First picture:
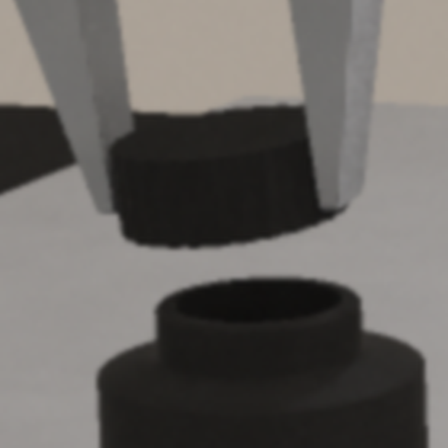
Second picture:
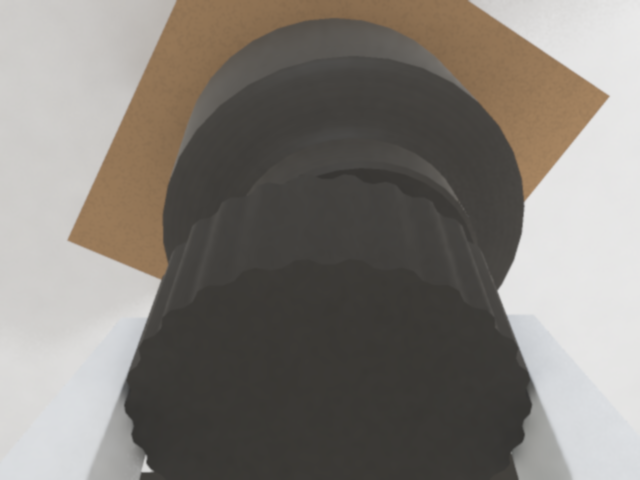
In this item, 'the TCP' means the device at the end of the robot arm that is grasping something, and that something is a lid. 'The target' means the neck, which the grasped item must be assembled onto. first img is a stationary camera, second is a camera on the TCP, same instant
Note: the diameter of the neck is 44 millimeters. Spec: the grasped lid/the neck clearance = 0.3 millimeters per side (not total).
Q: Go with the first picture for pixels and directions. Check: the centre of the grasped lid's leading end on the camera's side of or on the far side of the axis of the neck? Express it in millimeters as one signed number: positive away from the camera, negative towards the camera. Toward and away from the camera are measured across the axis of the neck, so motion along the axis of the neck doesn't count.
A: 6

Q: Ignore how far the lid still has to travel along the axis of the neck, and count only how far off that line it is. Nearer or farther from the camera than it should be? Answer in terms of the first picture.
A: farther

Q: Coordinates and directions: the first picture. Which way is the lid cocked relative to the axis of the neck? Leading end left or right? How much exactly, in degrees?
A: right, 5°

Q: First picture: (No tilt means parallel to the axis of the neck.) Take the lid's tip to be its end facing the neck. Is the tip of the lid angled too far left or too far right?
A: Too far right
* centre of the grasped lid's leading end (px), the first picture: (235, 217)
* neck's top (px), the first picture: (258, 301)
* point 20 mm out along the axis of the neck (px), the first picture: (253, 208)
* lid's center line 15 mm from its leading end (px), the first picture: (225, 149)
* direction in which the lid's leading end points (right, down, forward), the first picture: [0.13, 0.98, 0.17]
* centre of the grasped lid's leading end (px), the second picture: (326, 323)
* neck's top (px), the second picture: (355, 280)
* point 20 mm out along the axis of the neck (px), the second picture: (372, 355)
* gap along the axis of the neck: 17 mm
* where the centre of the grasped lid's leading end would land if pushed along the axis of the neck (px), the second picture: (318, 262)
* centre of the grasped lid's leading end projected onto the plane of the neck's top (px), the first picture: (239, 294)

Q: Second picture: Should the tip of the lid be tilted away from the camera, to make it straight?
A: Yes

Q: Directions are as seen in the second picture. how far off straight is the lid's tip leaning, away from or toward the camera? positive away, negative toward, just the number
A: -2°
